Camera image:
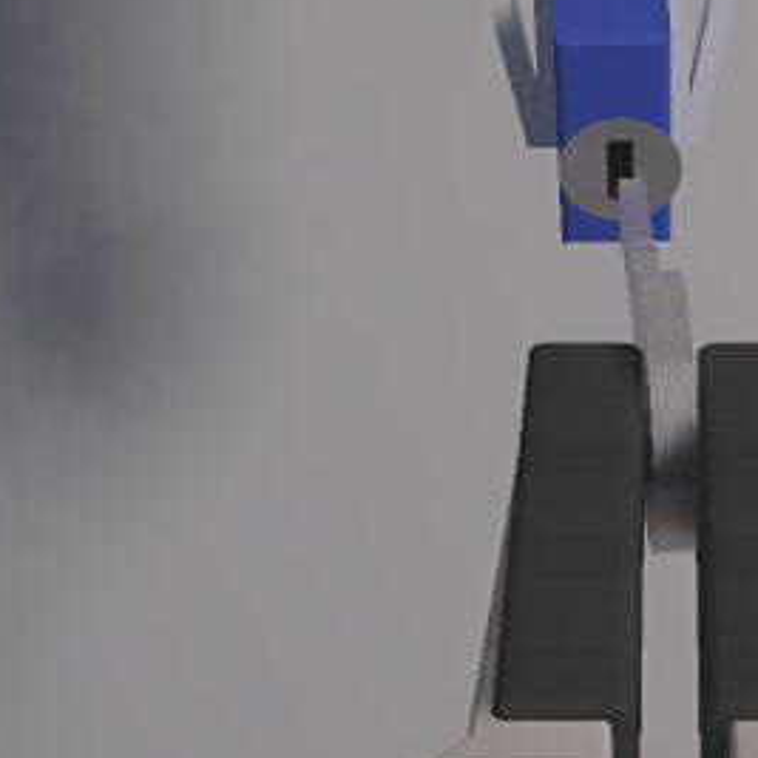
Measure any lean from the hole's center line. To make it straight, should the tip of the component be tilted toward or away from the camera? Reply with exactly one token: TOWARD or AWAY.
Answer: TOWARD
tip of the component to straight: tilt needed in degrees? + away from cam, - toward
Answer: -11°
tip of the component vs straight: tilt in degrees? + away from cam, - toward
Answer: +11°
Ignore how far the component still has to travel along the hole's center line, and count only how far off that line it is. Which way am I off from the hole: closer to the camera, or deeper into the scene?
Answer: Closer to the camera.
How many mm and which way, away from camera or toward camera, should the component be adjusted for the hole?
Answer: 0.9 mm away from the camera.
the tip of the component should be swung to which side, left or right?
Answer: right
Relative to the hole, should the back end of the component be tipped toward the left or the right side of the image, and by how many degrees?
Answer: Toward the left side, 3 degrees
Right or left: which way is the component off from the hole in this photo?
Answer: It's off to the right.
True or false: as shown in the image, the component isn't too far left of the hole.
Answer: True
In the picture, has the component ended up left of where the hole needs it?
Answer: No
